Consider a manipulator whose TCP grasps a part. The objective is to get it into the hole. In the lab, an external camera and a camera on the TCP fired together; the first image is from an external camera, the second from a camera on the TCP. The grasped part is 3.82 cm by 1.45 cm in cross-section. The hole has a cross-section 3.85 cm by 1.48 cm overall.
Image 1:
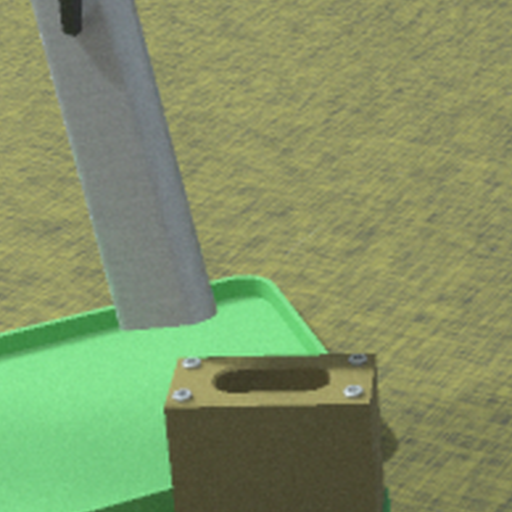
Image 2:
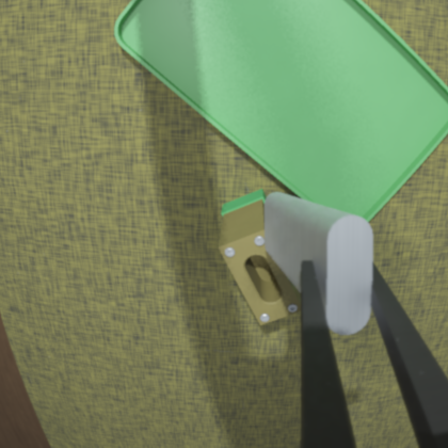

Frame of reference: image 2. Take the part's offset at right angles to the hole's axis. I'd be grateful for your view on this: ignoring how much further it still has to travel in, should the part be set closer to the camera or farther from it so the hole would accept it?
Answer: farther

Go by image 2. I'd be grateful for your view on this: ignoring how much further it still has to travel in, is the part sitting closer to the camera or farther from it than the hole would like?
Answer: closer

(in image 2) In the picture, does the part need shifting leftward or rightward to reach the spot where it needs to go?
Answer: It needs shifting leftward.

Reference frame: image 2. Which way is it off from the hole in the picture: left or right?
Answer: Right

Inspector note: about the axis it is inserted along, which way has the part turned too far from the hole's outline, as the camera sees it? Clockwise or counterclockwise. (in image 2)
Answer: clockwise

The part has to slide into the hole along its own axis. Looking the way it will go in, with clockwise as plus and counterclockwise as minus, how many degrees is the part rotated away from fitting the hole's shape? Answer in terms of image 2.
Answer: +24.0°

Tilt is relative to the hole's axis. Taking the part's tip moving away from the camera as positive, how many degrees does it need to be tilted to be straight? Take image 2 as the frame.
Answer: -15.3°

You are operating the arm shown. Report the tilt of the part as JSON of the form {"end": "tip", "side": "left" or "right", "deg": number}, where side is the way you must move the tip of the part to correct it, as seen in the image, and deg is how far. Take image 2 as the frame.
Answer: {"end": "tip", "side": "right", "deg": 8.4}

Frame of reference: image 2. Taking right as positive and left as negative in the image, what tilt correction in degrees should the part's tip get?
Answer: 8.4°
